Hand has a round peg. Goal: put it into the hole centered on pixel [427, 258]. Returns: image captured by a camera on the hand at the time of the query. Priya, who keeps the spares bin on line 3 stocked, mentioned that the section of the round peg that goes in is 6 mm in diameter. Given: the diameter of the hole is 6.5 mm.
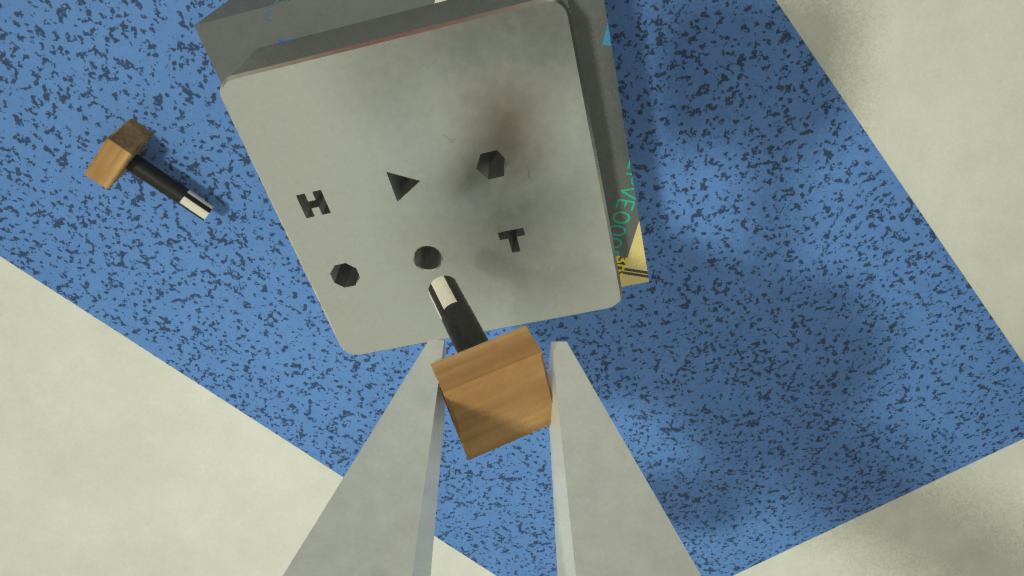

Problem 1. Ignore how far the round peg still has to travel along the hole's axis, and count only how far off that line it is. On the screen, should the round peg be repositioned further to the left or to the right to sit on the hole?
It should be repositioned further to the left.
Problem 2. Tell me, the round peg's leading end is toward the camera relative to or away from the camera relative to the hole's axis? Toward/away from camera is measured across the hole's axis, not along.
Toward
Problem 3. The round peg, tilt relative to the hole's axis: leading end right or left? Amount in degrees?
20° left
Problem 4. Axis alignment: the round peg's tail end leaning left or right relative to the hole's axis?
Right
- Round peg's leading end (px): (443, 288)
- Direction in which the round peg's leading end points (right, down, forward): [-0.35, -0.53, 0.77]
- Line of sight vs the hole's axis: 33°
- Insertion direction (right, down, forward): [0.01, -0.57, 0.82]
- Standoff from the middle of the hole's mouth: 25.3 mm
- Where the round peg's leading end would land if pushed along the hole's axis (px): (452, 225)
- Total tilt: 21°
